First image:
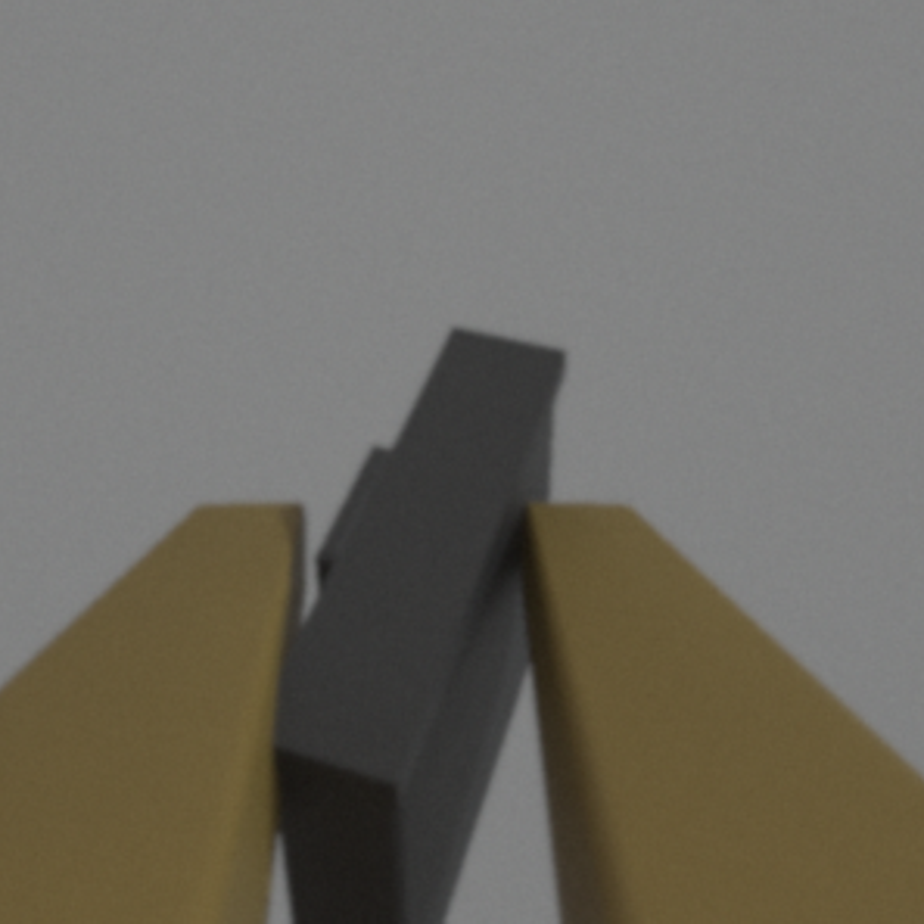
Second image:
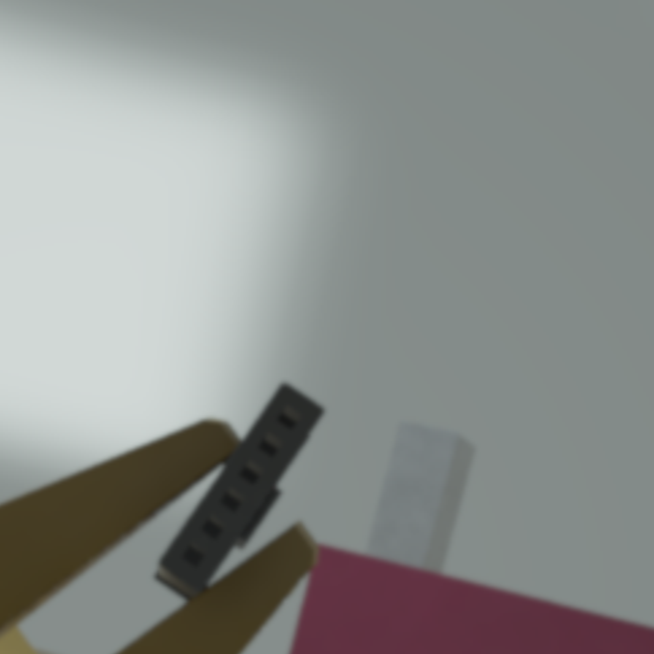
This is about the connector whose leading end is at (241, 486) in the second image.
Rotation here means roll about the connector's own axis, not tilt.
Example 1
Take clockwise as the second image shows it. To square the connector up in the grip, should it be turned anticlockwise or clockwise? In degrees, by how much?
19 deg clockwise
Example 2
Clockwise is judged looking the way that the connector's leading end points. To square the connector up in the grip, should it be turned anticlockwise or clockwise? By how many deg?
19 deg anticlockwise
